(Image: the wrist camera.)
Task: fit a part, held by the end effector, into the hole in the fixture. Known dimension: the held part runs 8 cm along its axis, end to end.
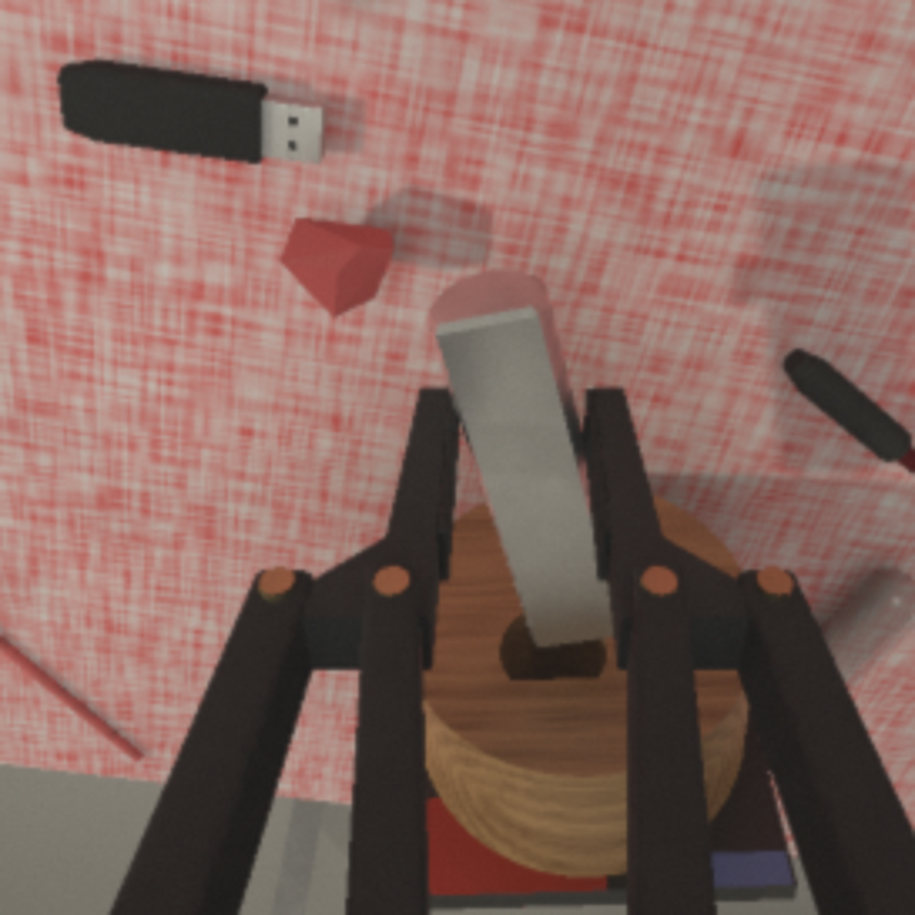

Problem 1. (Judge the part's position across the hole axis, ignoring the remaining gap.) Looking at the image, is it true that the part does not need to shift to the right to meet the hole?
Yes
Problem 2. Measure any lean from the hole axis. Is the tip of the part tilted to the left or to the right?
The tip is tilted to the right.
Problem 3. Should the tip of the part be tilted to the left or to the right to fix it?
The tip should be tilted to the left.
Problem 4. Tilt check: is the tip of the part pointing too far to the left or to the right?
right
